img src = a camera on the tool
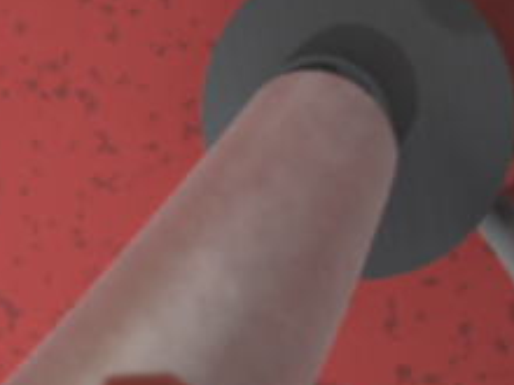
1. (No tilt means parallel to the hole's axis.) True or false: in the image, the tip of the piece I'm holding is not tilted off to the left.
True
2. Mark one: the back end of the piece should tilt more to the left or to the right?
right
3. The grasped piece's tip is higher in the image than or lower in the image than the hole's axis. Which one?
higher
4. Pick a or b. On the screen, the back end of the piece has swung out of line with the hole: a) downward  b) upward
a
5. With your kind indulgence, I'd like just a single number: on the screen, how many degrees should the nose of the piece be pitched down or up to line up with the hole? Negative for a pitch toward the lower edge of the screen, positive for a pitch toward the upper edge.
-18°
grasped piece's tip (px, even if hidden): (319, 144)
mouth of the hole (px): (321, 127)
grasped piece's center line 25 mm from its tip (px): (279, 216)
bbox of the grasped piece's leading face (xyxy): [255, 78, 386, 206]
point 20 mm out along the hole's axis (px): (319, 139)
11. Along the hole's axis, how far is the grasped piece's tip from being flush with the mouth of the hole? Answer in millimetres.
Hard to tell from nearly end-on: probably 24 to 42 mm. A look from the side would help.
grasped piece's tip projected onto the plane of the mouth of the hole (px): (322, 118)
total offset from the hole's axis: 2.0 mm
